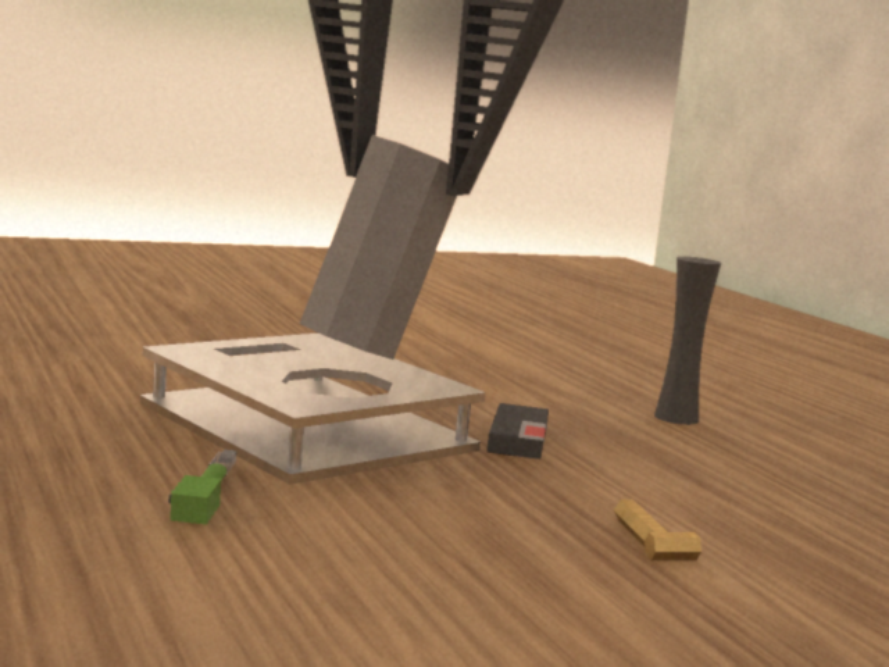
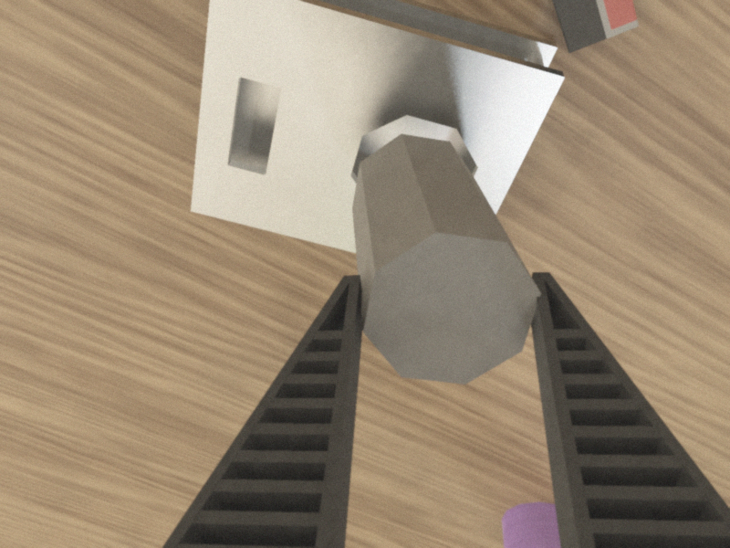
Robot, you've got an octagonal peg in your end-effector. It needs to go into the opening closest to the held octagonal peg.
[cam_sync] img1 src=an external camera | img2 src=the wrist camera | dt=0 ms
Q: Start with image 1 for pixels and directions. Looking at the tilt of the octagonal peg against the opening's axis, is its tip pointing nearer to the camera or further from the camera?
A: Nearer
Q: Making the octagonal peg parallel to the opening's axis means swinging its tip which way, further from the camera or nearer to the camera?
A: Further
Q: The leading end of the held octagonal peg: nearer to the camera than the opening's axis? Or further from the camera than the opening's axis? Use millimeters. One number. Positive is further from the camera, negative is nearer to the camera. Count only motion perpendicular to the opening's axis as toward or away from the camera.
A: 1.8
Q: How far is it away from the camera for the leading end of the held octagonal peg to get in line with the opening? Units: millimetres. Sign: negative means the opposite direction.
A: -1.8
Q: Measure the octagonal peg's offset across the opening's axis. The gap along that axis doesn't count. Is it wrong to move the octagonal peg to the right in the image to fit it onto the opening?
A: Yes
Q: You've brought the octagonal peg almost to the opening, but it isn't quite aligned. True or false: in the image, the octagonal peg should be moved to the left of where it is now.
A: True
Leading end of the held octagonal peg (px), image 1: (347, 340)
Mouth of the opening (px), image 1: (337, 382)
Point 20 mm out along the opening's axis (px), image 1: (341, 332)
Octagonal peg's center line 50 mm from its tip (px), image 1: (393, 220)
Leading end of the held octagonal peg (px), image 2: (413, 194)
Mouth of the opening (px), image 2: (413, 171)
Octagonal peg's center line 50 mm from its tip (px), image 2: (434, 260)
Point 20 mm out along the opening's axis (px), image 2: (410, 206)
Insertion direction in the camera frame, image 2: [0.10, -0.68, 0.72]
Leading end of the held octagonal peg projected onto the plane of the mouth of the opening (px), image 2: (415, 165)
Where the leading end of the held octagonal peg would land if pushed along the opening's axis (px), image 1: (343, 381)
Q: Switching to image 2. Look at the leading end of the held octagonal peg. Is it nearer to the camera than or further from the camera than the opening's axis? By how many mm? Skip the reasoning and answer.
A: Nearer, 2.8 mm
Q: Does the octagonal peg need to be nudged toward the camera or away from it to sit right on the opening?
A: Away from it
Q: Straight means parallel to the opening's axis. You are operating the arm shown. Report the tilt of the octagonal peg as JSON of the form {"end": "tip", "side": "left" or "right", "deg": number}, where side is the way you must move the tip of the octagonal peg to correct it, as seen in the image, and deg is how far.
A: {"end": "tip", "side": "right", "deg": 8}
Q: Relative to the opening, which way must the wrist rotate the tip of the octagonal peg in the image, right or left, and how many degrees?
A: Right, 8 degrees
